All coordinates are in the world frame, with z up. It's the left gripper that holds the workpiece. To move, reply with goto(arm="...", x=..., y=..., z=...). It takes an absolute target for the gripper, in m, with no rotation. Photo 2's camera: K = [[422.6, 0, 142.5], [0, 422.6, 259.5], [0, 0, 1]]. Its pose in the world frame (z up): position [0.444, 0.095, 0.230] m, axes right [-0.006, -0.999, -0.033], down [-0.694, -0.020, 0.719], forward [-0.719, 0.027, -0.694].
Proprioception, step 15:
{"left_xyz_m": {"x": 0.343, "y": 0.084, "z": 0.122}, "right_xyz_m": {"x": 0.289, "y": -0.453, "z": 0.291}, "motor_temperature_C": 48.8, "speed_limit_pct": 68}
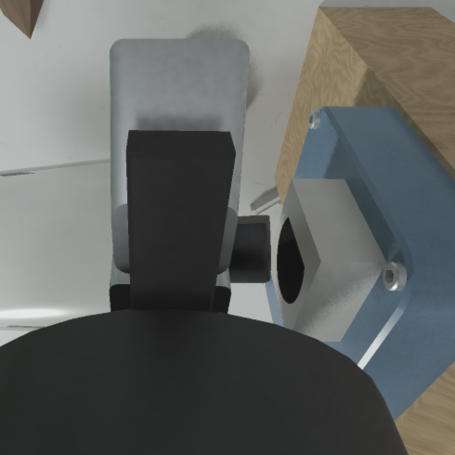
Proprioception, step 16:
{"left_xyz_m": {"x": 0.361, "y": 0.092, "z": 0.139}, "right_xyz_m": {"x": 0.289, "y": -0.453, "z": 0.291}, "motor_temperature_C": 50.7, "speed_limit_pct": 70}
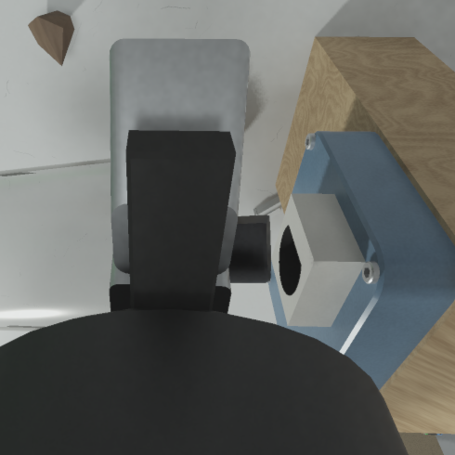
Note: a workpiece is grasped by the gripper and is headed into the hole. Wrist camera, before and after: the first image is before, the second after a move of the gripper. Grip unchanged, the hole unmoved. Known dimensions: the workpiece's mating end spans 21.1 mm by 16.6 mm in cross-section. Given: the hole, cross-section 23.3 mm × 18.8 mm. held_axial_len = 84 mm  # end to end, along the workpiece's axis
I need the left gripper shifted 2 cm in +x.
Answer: goto(arm="left", x=0.381, y=0.092, z=0.139)
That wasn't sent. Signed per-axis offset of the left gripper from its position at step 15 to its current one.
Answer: {"x": 0.018, "y": 0.008, "z": 0.017}
